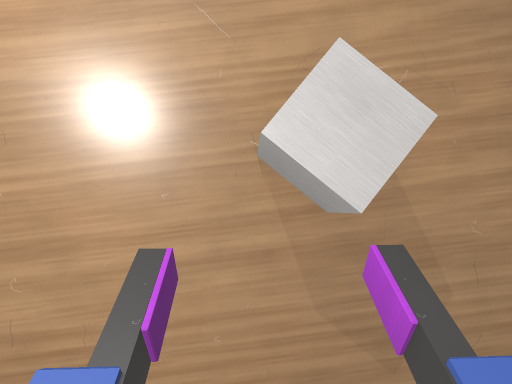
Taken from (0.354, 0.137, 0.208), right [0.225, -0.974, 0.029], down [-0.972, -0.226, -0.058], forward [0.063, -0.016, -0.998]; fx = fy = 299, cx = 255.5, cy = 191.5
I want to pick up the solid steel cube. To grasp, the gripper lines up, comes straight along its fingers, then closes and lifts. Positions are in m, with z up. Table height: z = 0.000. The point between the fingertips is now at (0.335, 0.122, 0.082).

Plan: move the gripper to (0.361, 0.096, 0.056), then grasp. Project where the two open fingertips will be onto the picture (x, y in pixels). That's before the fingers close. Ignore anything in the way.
(251, 215) and (405, 213)

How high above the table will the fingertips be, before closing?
0.056 m

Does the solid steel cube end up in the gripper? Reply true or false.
false

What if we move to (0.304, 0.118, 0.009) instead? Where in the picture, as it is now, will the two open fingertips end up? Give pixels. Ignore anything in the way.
(197, 291) and (318, 289)

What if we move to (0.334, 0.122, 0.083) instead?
(174, 265) and (366, 262)

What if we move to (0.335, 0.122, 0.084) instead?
(174, 264) and (367, 260)

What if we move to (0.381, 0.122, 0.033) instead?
(214, 171) and (348, 170)

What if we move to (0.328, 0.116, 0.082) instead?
(186, 285) and (377, 281)

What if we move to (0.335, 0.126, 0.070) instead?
(174, 256) and (347, 254)

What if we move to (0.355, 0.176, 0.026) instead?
(119, 194) and (251, 193)
